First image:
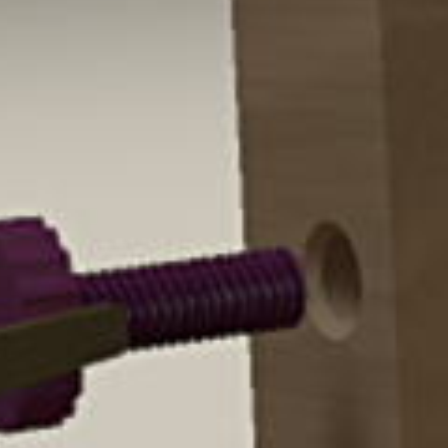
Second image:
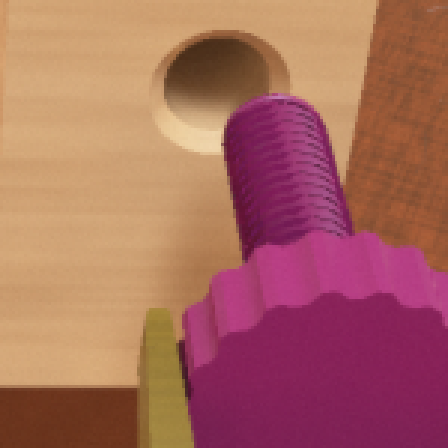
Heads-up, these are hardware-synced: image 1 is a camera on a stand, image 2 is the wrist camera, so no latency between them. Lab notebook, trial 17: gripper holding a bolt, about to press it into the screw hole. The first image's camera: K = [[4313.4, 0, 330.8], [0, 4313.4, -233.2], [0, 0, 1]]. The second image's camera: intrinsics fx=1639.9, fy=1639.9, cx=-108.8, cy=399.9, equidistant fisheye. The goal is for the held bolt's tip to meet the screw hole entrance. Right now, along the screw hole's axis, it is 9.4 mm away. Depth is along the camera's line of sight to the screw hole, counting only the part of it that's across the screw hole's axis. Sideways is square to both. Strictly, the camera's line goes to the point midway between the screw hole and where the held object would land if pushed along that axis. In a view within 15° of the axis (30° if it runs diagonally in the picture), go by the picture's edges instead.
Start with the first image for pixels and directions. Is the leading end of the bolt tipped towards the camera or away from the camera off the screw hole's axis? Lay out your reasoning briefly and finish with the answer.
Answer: If it were straight, the bolt would be seen about 61° from end-on
It's seen about 64° from end-on
Its rear end leans 64 - 61 = 3° away from the camera, so its leading end points towards the camera
Final answer: towards
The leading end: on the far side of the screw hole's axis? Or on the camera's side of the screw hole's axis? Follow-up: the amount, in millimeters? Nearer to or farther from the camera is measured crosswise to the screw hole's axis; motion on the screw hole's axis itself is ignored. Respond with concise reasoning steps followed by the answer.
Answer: The first image: leading end at [289, 287], screw hole at [331, 280]
The second image: leading end at [273, 135], screw hole at [220, 93]
Let g be the gap along the axis, d the offset away from the first image's camera, and s the offset downward in the first image
s ≈ 0.4 mm
In the first image it looks 5.9 mm out along the axis: 0.87 g + 0.5 d = 5.9
In the second image it looks 4.2 mm across the axis (right is positive): -0.96 d - 0.28 s = 4.2
Solving: g = 9.4 mm, d = -4.5 mm
Final answer: 4.5 mm to the camera's side
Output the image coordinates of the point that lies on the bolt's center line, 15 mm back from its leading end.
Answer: [192, 300]
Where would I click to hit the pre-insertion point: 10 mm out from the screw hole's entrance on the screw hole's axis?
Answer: [269, 286]
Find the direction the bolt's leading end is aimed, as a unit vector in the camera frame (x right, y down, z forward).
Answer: [0.89, -0.07, 0.46]
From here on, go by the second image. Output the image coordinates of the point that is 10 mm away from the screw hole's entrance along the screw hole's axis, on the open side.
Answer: [235, 138]
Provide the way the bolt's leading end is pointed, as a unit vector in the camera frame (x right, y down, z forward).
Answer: [0.06, -0.67, 0.74]
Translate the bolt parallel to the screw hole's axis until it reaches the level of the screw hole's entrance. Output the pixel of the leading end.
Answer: [257, 93]
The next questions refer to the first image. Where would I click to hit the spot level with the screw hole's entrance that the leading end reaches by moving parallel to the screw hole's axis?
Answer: [347, 281]
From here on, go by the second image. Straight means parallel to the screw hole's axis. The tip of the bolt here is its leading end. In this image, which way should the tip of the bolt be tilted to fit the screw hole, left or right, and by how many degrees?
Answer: Left, 4 degrees
